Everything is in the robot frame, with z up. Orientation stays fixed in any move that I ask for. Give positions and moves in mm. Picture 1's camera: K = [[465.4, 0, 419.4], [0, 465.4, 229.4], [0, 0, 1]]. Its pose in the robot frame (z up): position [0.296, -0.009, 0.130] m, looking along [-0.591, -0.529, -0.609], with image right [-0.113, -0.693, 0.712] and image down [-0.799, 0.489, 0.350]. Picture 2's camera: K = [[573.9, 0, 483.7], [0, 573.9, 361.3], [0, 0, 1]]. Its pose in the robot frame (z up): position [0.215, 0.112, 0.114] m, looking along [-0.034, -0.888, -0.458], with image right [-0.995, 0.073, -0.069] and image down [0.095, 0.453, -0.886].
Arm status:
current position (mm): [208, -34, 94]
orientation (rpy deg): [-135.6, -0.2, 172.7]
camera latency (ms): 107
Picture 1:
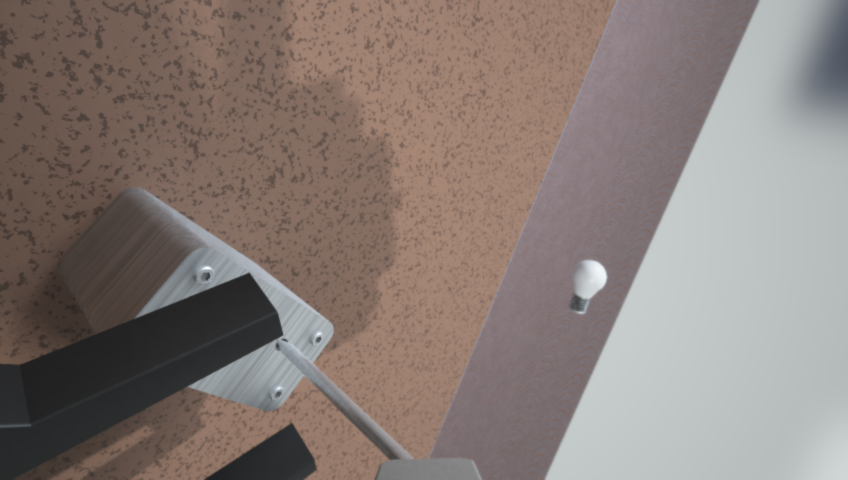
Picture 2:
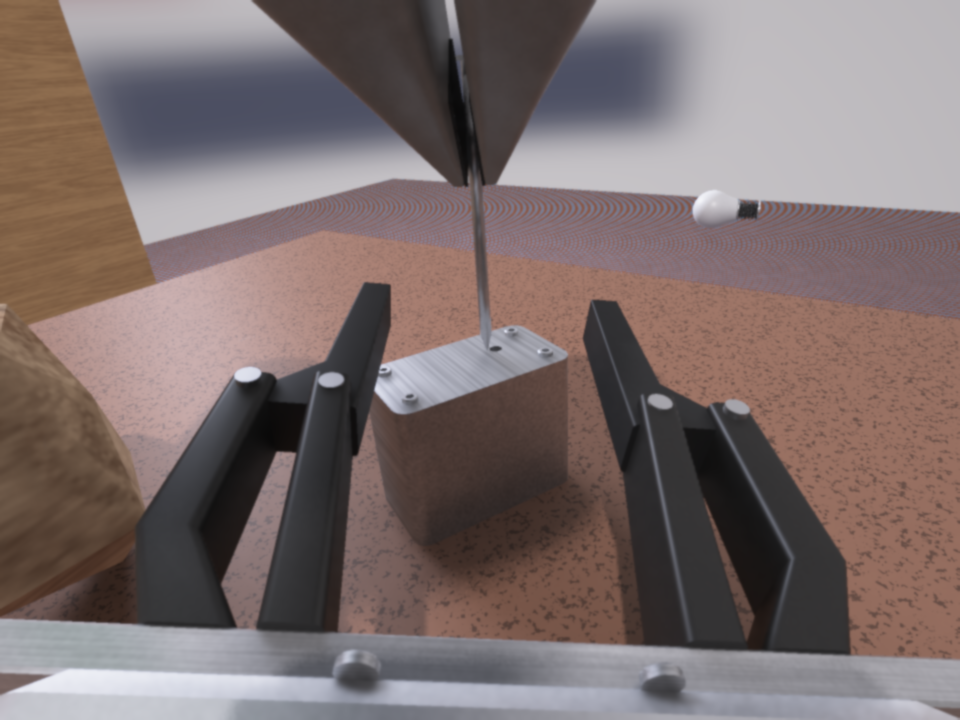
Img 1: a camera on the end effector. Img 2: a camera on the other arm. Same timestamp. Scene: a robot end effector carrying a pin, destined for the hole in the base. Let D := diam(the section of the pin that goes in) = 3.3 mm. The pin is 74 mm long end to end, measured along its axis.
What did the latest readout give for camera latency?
107 ms
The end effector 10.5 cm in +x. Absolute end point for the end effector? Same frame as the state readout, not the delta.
[313, -34, 94]
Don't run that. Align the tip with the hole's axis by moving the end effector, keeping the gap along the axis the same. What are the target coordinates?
[205, -34, 94]
